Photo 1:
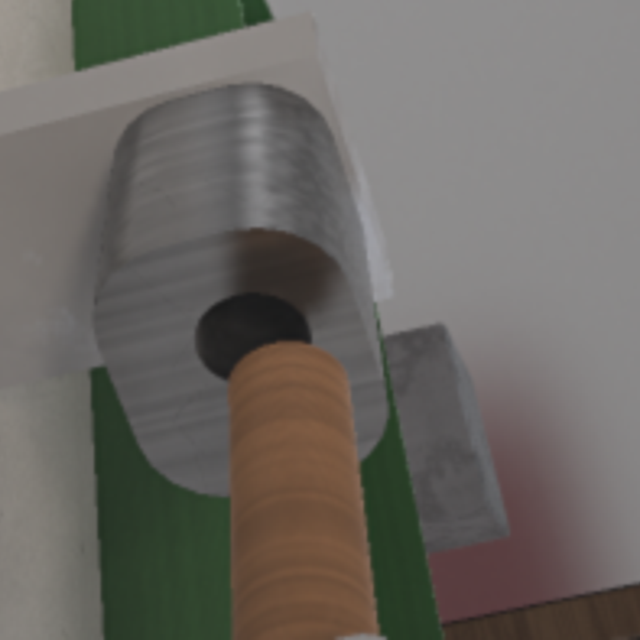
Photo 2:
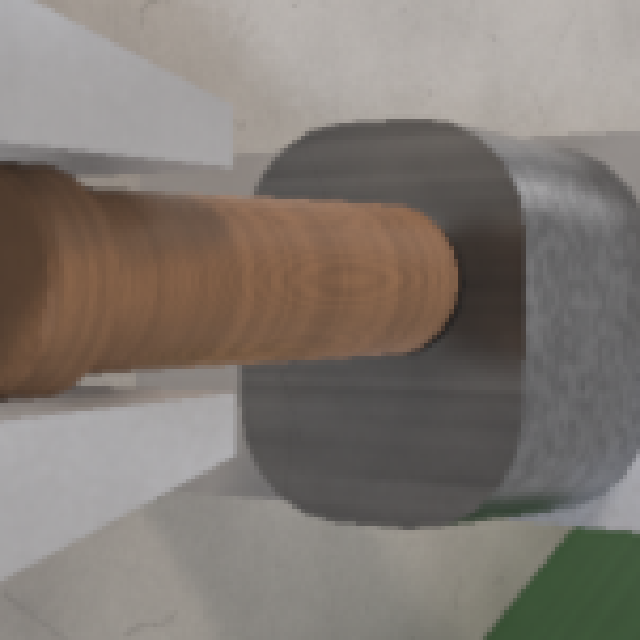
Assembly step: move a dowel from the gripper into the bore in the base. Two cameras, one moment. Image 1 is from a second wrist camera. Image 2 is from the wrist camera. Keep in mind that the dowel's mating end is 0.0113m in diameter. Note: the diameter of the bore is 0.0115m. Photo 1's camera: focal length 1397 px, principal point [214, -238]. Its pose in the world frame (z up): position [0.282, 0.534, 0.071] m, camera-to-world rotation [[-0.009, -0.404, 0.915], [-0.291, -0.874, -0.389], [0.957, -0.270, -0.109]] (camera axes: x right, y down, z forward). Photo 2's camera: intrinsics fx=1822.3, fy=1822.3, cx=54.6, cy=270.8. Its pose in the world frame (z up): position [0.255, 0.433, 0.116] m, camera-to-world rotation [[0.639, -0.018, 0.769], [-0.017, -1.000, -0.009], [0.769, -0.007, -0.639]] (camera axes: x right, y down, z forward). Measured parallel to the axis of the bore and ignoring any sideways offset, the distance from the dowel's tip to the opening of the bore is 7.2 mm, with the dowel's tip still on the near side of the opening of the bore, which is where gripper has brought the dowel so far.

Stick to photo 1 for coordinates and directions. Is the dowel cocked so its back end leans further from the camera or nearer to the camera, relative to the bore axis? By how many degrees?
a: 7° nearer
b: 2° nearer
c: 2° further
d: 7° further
c

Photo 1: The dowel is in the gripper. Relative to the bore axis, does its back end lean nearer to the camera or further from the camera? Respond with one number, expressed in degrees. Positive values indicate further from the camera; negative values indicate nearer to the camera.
2

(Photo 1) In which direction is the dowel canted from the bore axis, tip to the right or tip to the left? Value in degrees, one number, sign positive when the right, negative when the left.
-1

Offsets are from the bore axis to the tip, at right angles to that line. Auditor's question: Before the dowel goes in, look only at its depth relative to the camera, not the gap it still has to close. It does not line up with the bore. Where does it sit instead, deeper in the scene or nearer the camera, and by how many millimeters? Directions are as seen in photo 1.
Nearer the camera, 0.9 mm
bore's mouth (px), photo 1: [252, 340]
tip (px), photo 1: [288, 388]
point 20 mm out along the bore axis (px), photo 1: [256, 514]
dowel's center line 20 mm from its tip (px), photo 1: [302, 589]
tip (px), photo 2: [389, 279]
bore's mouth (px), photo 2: [397, 283]
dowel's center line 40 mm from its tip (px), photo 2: [50, 281]
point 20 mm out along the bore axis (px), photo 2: [258, 273]
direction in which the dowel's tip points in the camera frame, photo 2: [0.64, 0.00, 0.77]
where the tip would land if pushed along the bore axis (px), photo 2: [435, 283]
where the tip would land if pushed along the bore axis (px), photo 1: [285, 332]
